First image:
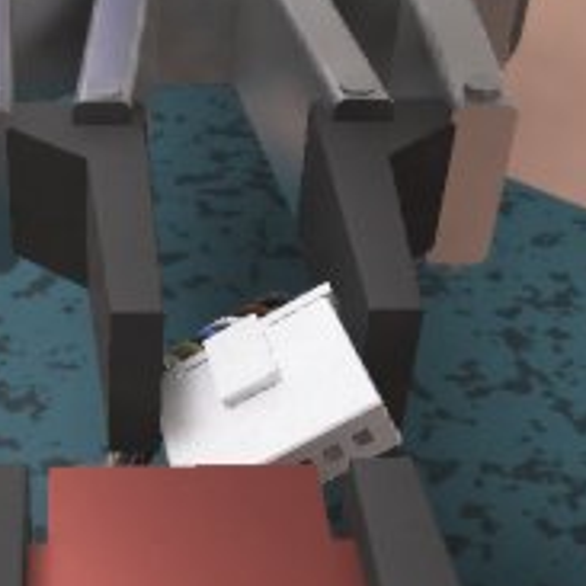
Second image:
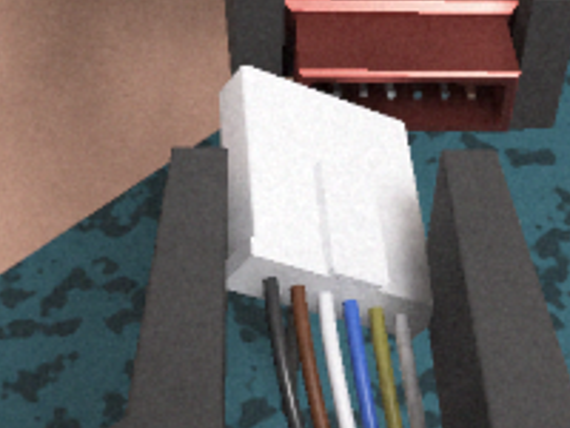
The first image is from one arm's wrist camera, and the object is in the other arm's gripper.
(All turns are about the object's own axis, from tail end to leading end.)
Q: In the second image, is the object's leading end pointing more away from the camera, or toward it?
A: Away
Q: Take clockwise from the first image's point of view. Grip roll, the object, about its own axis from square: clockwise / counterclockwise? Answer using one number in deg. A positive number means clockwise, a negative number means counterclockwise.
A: -30
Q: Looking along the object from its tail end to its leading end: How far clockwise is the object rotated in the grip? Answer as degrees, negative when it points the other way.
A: 30
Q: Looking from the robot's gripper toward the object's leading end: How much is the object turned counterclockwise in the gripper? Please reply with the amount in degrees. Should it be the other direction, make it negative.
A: -30
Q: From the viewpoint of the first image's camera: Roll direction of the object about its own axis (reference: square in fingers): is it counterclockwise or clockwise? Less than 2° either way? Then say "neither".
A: Counterclockwise
